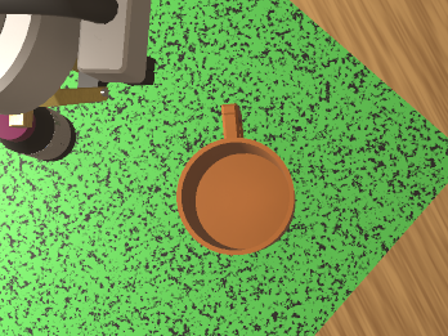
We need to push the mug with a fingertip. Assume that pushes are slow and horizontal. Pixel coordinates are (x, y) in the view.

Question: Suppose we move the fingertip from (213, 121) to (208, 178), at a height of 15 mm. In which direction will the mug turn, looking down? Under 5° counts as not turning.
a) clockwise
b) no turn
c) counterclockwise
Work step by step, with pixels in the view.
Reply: In the view, it goes mostly down.
The center of mass is at (240, 192).
The push's line passes left of the center of mass.
Pushing down, left of the center of mass, turns it counterclockwise.
Answer: c
